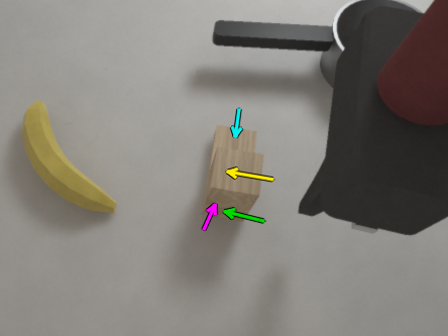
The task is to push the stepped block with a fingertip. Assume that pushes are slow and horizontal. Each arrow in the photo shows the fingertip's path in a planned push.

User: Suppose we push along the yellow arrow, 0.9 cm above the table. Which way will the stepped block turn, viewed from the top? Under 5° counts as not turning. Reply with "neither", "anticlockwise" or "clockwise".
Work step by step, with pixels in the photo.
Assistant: The push goes from (272, 179) to (228, 171).
In the photo, it goes mostly left.
The center of mass is at (231, 176). Projected to the push's height, it's at (228, 183).
The push's line passes above the center of mass.
Pushing left, above the center of mass, turns it counterclockwise.
Answer: anticlockwise
